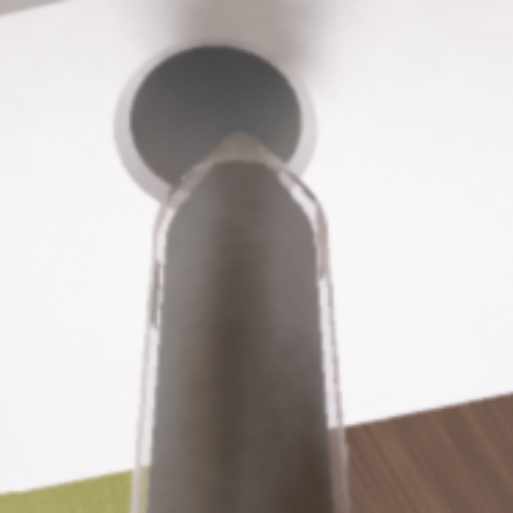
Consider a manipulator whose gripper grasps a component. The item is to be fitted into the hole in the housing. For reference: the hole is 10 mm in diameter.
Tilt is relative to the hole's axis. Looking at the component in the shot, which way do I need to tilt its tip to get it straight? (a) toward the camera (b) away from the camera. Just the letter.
b
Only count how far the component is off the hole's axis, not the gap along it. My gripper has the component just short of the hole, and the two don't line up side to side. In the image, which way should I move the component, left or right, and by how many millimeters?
Left, 1.5 mm
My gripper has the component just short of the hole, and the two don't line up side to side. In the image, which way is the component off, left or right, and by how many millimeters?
Right, 1.5 mm
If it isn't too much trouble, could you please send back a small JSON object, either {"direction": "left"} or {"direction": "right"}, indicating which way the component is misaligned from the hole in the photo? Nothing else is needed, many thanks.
{"direction": "right"}
